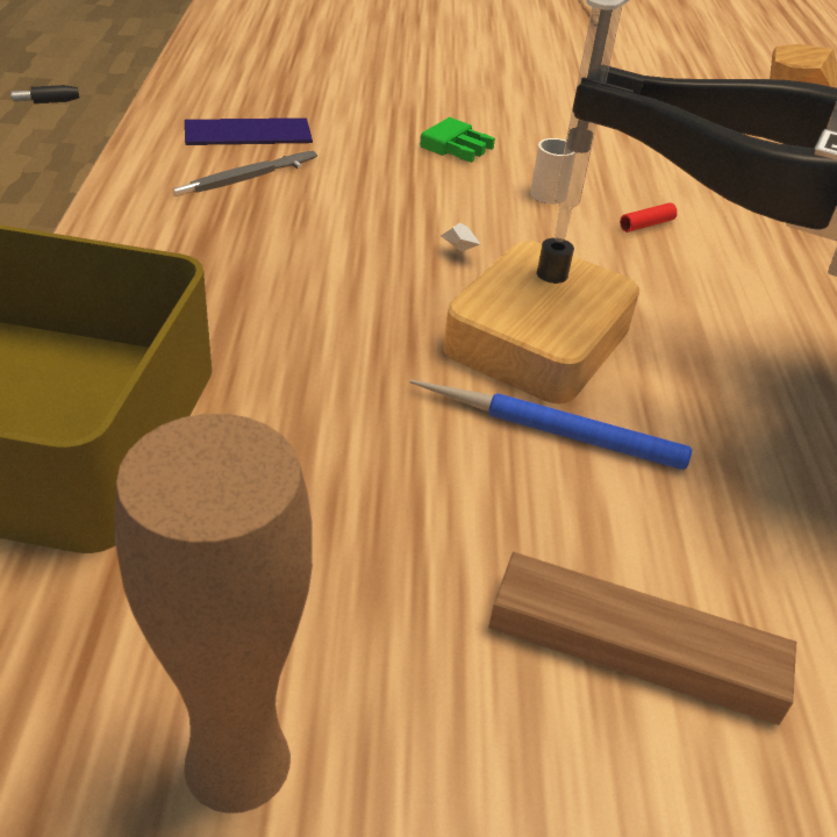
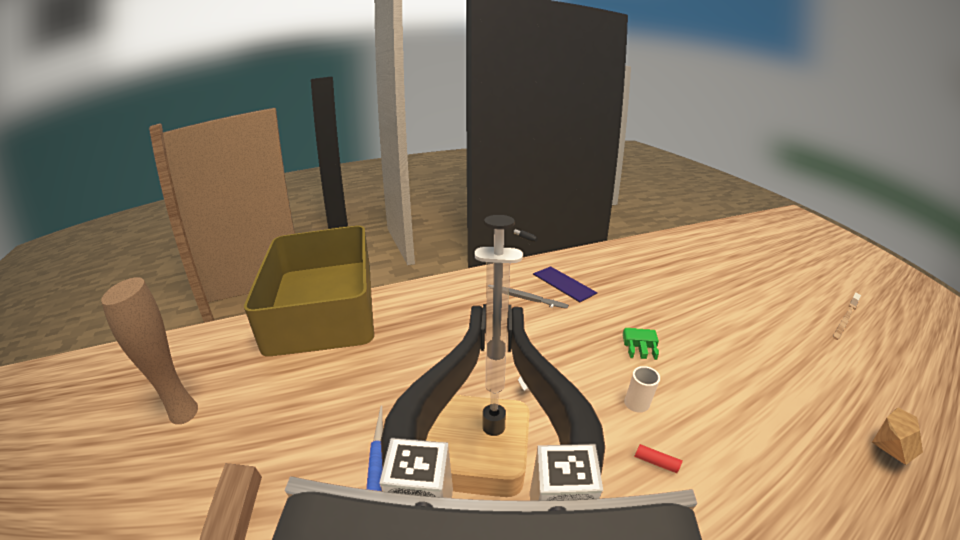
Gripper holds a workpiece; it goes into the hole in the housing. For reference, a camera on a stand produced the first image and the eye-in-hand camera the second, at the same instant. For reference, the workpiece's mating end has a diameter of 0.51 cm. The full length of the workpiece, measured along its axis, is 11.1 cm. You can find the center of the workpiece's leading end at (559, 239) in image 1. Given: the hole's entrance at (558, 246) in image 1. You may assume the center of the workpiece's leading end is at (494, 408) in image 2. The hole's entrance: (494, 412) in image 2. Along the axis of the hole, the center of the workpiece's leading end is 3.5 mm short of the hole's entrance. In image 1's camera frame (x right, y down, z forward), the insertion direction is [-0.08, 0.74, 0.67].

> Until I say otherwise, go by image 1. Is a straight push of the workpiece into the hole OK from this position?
Yes. It's lined up and straight, so guide it straight in.
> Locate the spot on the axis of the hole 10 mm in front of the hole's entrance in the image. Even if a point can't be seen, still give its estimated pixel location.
(562, 225)
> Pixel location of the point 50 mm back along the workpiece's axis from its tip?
(583, 123)
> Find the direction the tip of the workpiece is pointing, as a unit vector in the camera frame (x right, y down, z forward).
[-0.08, 0.74, 0.67]
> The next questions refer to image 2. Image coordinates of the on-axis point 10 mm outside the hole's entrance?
(494, 400)
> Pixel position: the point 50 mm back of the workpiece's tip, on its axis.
(496, 338)
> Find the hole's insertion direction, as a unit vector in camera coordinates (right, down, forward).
[0.00, 0.87, 0.49]
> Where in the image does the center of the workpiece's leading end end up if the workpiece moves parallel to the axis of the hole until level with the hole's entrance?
(494, 412)
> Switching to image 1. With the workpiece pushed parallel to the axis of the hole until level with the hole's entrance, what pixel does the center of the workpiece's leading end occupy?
(558, 246)
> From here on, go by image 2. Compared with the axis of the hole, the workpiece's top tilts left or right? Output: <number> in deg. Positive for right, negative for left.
0.0
